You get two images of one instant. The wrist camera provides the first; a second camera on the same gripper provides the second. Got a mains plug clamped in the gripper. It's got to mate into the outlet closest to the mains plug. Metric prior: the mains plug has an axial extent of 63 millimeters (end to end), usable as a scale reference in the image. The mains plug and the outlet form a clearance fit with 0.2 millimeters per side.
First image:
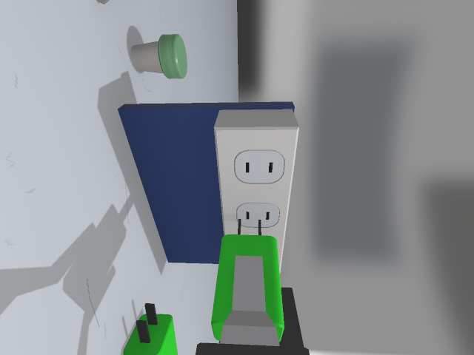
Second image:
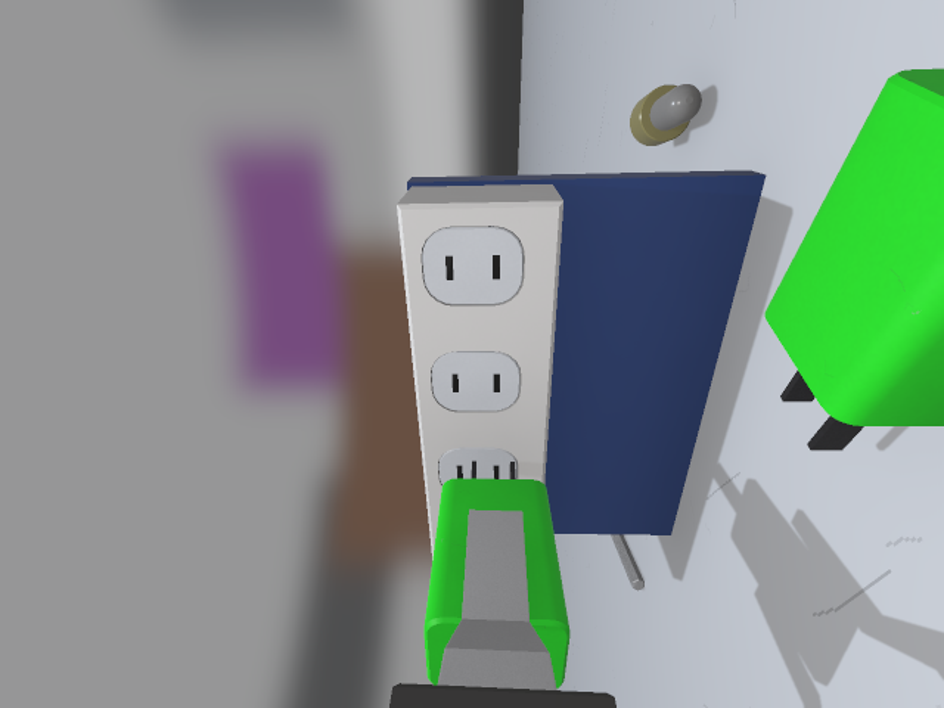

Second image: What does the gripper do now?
Swing the mains plug's tail end 4° farther from the camera, pivoting on its leading end. Move the mains plug 5.1 mm left and 4.1 mm farther from the camera. Then push it straight in.
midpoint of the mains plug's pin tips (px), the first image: (249, 222)
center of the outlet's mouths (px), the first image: (257, 215)
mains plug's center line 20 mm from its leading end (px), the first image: (249, 248)
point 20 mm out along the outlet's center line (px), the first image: (258, 240)
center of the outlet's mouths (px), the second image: (478, 472)
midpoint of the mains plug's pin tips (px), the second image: (493, 468)
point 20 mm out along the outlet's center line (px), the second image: (476, 518)
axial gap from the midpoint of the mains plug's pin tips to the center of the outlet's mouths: 1.9 mm
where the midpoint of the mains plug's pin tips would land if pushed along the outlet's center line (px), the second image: (493, 464)
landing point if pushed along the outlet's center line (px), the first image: (249, 219)
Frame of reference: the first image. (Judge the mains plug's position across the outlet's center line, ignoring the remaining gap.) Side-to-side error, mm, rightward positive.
-5.2 mm
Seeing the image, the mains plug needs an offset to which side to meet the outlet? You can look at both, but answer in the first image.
The right
